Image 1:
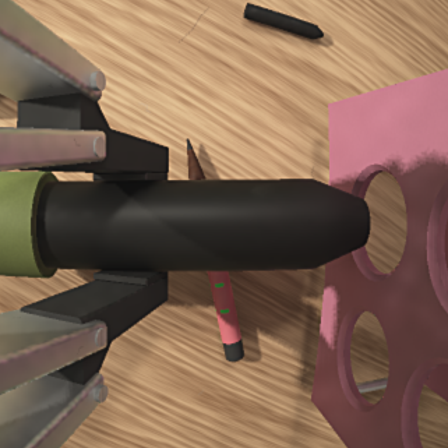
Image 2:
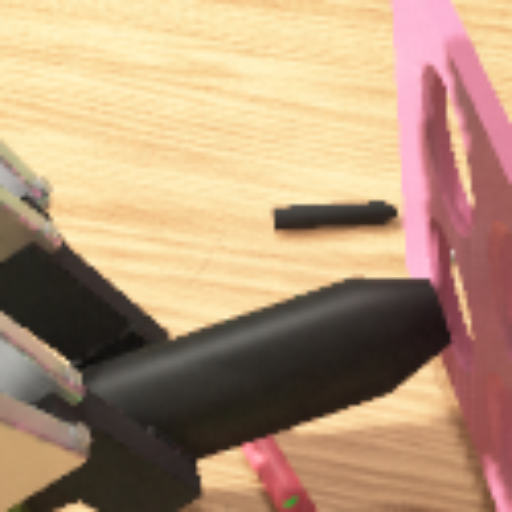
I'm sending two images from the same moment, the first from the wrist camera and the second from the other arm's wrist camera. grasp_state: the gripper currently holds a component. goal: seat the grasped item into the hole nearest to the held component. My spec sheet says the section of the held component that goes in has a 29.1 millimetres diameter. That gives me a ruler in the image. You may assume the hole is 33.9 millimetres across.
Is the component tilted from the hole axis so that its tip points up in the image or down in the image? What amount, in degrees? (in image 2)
Up, 5°
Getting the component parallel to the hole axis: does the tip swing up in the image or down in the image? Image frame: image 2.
Down
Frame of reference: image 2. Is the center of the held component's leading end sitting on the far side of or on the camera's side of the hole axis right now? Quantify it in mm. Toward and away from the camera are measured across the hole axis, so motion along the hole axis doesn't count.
Far side, 3 mm
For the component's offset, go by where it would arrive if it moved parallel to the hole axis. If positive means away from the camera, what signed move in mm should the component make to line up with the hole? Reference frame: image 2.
-3 mm
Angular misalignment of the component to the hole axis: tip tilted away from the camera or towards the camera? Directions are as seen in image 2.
Towards
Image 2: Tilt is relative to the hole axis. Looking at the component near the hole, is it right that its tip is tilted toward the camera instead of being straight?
Yes
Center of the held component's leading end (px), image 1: (361, 222)
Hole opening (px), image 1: (374, 222)
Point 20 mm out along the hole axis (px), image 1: (320, 225)
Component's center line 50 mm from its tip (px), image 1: (213, 225)
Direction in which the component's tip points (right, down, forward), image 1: [0.99, -0.01, -0.12]
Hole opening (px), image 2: (449, 295)
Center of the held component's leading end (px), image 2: (440, 311)
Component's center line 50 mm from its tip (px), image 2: (239, 380)
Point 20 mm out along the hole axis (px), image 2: (367, 315)
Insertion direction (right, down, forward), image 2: [0.96, -0.22, 0.18]
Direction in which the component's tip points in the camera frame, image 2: [0.94, -0.32, 0.09]
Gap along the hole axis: 2 mm
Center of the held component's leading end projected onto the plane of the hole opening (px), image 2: (450, 309)
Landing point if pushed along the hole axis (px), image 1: (367, 222)
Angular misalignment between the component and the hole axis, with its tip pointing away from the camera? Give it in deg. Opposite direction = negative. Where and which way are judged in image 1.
-8
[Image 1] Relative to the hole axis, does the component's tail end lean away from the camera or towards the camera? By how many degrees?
Away, 8°
